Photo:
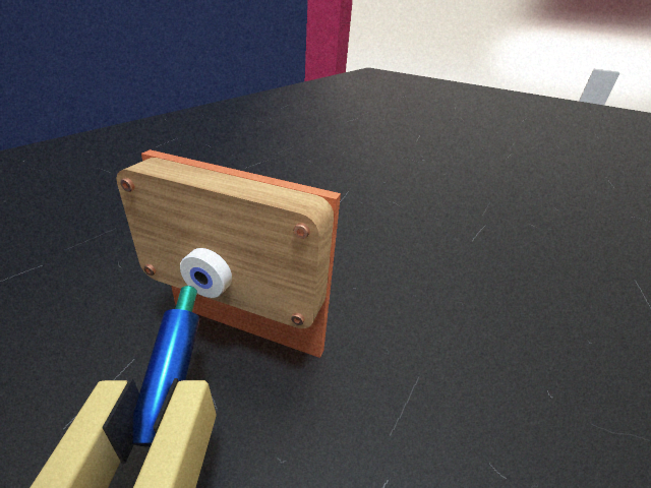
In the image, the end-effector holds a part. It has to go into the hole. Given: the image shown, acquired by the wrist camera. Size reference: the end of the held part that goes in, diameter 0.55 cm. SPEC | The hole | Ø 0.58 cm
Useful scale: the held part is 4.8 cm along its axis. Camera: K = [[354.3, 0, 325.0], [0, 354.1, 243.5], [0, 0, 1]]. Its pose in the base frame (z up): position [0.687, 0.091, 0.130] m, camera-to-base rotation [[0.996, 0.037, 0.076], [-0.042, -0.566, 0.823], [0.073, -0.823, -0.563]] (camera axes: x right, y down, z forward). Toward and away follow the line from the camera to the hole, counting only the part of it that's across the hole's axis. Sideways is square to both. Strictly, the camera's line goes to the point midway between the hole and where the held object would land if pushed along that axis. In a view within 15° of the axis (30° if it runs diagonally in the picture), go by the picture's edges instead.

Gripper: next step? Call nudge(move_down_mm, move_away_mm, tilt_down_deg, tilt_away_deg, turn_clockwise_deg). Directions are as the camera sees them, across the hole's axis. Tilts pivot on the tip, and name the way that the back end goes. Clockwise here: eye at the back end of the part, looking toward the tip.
nudge(0.2, -1.8, -28, -1, 0)

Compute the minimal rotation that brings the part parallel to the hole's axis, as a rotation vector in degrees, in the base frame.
[-17, 7, -21]

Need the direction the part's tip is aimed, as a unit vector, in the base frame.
[0.02, 0.95, 0.31]

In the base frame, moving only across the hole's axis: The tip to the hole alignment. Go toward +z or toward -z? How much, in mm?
1 mm +z
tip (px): [189, 288]
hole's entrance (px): [201, 278]
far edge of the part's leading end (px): [187, 290]
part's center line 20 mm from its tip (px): [174, 343]
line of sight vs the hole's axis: 54.4 deg
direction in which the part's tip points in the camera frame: [0.00, -0.79, 0.61]
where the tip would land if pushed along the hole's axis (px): [198, 279]
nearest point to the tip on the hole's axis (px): [192, 286]
